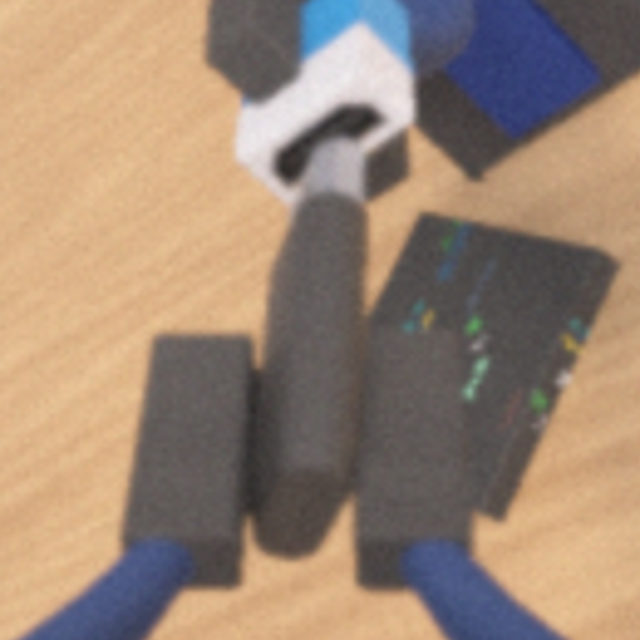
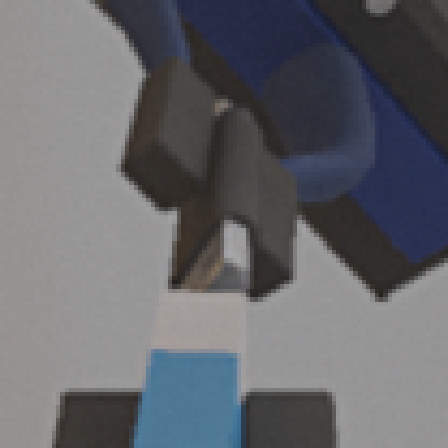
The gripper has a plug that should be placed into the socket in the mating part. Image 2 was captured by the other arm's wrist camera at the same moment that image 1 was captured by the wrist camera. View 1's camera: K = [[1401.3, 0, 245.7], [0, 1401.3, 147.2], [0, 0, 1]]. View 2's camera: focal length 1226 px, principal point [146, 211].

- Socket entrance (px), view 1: [323, 141]
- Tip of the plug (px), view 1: [322, 185]
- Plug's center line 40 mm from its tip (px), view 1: [301, 497]
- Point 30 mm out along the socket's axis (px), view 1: [317, 326]
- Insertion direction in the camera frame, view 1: [0.06, -0.58, 0.81]
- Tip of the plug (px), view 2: [210, 309]
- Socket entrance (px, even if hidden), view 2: [205, 354]
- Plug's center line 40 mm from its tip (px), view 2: [221, 150]
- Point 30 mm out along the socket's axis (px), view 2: [224, 204]
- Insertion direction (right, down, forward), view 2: [-0.12, 0.57, -0.81]
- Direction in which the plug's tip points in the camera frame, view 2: [-0.09, 0.51, -0.86]
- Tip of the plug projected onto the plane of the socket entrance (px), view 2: [205, 354]
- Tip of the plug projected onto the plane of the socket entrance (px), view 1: [323, 142]
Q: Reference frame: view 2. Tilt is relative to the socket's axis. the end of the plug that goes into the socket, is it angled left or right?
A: right
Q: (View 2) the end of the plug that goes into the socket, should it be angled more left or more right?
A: left
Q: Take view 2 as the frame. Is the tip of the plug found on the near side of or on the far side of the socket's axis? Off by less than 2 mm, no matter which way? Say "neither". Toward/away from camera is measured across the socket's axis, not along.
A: neither
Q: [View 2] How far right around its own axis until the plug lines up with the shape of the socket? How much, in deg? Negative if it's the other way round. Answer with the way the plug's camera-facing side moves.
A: -31
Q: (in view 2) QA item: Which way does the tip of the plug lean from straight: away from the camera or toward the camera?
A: The tip leans 4° toward the camera.
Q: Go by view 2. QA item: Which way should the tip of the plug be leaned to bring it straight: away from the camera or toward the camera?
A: The tip should be leaned 4° away from the camera.
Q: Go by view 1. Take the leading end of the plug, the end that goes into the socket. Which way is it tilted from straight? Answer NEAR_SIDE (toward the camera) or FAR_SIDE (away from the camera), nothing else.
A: NEAR_SIDE
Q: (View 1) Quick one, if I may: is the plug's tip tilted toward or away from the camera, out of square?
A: Toward
